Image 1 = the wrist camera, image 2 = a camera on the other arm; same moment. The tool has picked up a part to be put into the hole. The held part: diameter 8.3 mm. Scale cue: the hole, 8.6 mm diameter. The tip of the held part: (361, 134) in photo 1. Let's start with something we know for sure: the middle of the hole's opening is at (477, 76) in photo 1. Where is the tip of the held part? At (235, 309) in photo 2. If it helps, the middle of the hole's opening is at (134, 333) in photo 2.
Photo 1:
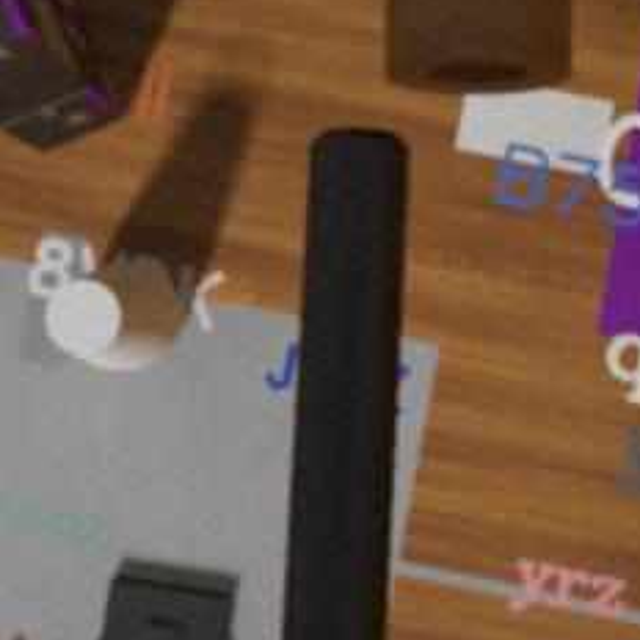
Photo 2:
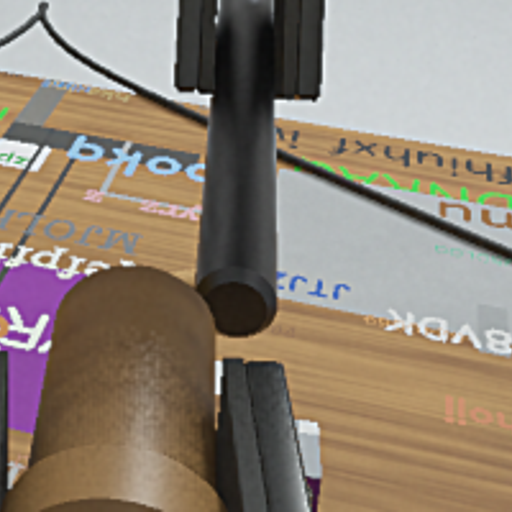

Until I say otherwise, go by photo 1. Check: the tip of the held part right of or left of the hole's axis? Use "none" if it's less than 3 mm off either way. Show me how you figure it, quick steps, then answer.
Leading end at (361, 134), hole at (477, 76)
Gap along the axis ≈ 5.0 mm
Pushed straight in, it lands at (362, 74)
Its miss has a component of 115.8 px left
Scale that way ≈ 12.26 px/mm
Offset = 115.8 / 12.26 = 9.4 mm
Answer: Left

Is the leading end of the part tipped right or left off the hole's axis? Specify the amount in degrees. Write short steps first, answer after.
Leading end at (361, 134)
30 mm back along its center line: (340, 508)
If it were straight, that would be at (354, 509)
The difference has a component of 14.1 px left
At about 12.69 px/mm, that's 14.1 / 12.69 = 1.1 mm
Its tail end leans asin(1.1 / 30) = 2° that way, so its leading end points right
Answer: Right, 2°

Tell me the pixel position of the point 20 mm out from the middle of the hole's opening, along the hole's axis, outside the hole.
(476, 321)

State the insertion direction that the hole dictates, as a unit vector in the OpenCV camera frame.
[0.02, -0.99, 0.13]

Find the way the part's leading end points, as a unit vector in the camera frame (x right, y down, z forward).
[0.06, -0.99, 0.13]

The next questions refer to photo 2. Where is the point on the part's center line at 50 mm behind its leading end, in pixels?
(243, 75)

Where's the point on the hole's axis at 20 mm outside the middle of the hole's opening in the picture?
(145, 214)

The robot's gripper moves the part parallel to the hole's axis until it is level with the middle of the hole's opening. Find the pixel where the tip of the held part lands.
(235, 343)
